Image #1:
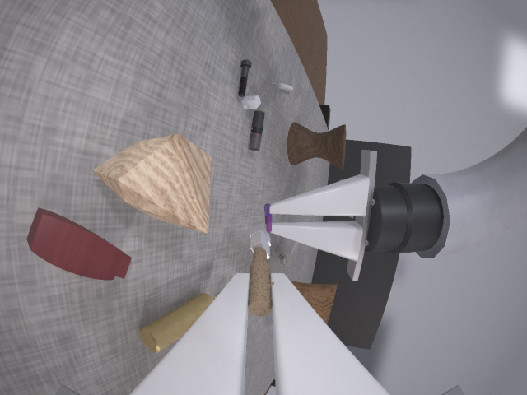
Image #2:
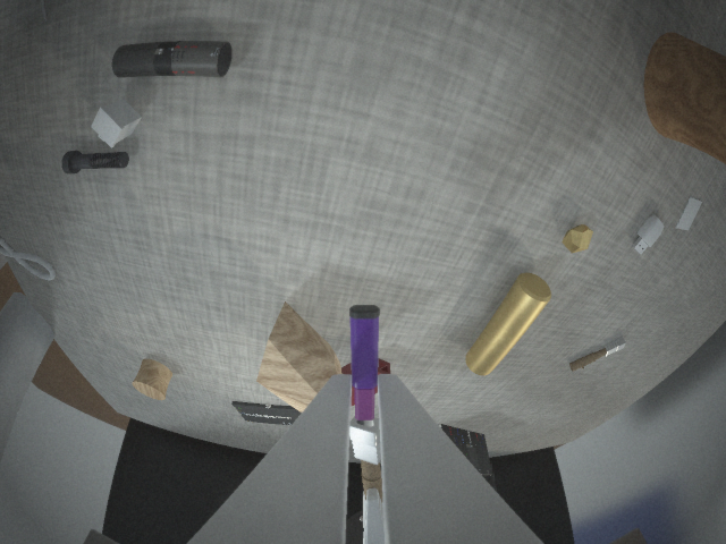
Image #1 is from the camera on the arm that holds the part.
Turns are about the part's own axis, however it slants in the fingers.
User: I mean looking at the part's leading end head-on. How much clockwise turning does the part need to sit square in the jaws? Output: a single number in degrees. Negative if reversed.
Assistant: -26.6
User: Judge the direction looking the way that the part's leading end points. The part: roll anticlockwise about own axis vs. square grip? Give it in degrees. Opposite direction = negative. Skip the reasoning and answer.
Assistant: 26.6
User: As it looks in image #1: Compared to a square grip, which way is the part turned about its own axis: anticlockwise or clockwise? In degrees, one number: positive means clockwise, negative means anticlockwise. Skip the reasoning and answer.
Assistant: -26.6
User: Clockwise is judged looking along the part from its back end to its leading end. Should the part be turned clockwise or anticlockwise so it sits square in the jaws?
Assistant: clockwise
